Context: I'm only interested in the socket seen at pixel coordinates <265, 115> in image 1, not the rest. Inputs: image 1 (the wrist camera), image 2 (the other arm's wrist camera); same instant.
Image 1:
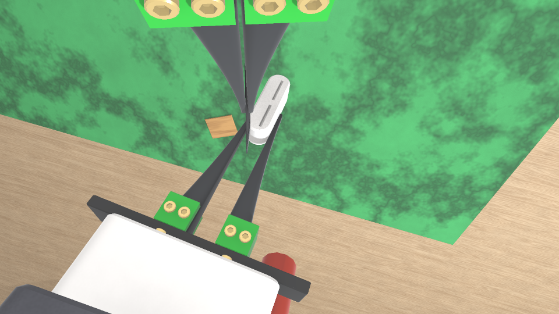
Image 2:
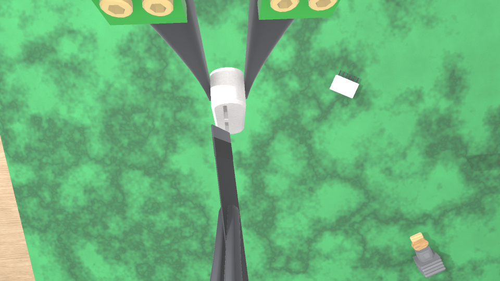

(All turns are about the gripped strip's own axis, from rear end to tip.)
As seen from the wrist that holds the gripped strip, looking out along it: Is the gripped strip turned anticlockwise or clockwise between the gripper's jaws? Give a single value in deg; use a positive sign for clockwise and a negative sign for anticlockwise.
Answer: 9
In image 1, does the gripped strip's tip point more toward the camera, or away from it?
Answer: Away
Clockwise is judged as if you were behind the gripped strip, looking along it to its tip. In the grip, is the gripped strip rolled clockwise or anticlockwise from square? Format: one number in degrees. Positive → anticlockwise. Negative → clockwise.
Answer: -9
